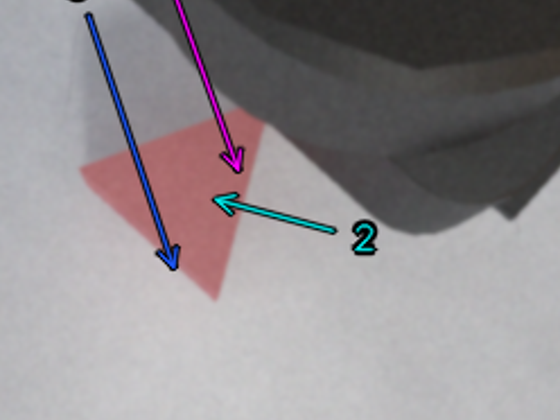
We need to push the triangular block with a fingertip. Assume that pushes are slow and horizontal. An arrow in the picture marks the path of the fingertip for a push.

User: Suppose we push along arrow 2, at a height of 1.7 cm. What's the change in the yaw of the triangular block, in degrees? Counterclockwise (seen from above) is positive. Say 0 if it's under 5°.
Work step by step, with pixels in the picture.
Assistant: The push goes from [333, 230] to [216, 199].
In the picture, it goes mostly left.
The center of mass is at [189, 194].
The push's line passes through the center of mass.
Pushing left, through the center of mass, slides it with almost no turn.
Answer: 0
